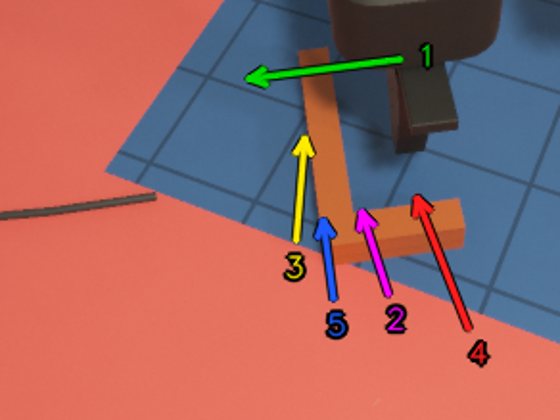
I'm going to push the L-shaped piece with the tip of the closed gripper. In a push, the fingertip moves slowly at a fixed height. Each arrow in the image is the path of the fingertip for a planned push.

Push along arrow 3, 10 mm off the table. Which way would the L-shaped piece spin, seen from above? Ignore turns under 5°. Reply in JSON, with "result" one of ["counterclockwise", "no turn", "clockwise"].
{"result": "no turn"}
